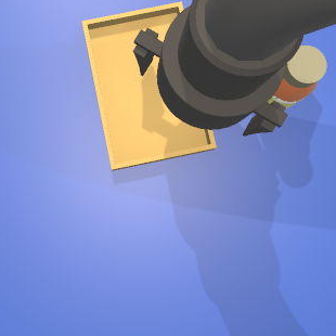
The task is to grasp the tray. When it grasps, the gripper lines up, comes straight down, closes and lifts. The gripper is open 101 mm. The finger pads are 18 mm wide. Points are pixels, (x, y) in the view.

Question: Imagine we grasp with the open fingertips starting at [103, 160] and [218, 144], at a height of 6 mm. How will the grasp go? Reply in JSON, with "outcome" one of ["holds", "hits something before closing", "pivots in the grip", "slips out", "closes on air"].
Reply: {"outcome": "holds"}
